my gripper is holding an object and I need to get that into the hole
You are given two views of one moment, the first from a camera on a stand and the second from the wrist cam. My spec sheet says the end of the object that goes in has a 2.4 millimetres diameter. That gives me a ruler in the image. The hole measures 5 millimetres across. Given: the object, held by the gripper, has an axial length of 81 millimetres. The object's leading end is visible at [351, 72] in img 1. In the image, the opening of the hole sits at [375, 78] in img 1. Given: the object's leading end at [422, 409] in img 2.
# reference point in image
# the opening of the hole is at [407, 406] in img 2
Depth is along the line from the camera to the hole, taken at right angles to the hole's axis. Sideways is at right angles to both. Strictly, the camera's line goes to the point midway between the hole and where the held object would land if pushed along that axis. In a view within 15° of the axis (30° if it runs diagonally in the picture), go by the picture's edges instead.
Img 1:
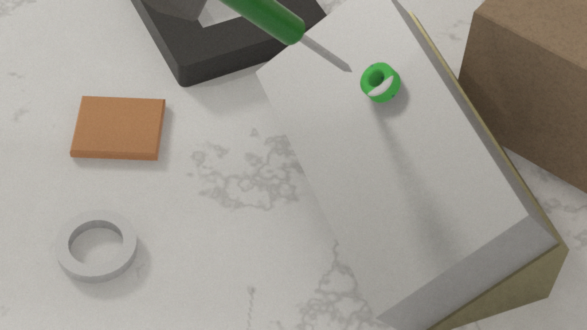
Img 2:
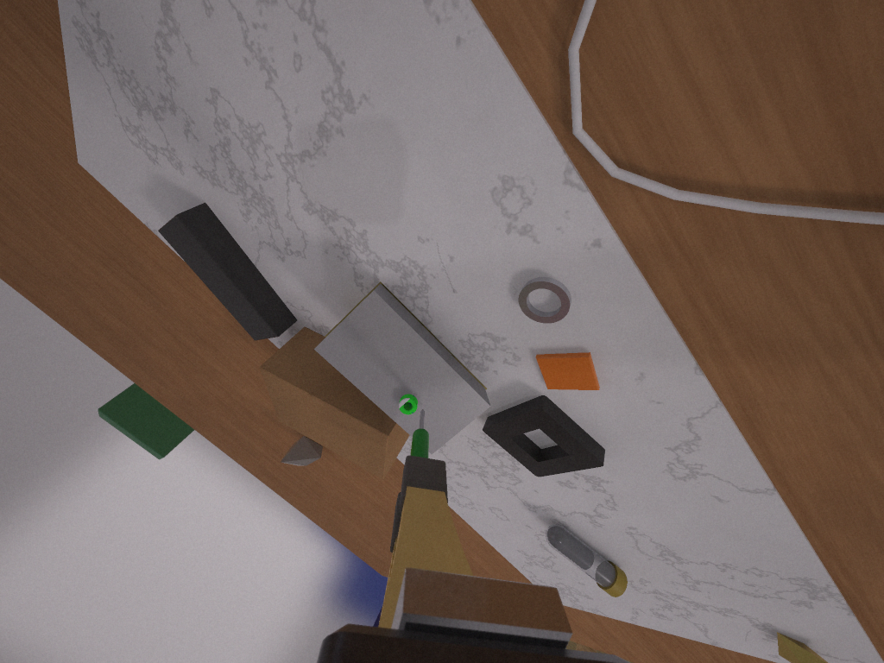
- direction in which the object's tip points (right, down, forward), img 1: [0.55, 0.27, 0.79]
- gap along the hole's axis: 0.2 mm
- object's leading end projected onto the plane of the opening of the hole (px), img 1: [352, 72]
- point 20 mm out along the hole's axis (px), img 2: [404, 426]
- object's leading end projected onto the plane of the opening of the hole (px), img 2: [422, 409]
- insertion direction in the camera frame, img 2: [-0.02, -0.29, 0.96]
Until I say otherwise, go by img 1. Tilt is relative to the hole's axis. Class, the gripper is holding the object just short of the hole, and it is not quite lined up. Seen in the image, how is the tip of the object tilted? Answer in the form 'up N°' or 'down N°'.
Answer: up 5°
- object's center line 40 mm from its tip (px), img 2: [420, 446]
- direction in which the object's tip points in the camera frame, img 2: [-0.03, -0.20, 0.98]
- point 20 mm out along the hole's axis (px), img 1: [340, 45]
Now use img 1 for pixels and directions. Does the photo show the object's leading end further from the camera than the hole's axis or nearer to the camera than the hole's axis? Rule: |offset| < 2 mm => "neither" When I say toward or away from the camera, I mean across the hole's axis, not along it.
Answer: further
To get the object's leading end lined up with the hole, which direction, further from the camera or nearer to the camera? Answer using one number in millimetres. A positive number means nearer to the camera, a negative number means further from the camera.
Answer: 7.8
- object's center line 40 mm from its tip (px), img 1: [270, 16]
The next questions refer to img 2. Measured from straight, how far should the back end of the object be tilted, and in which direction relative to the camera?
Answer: 5°, away from the camera
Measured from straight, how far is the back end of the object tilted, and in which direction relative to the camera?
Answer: 5°, toward the camera
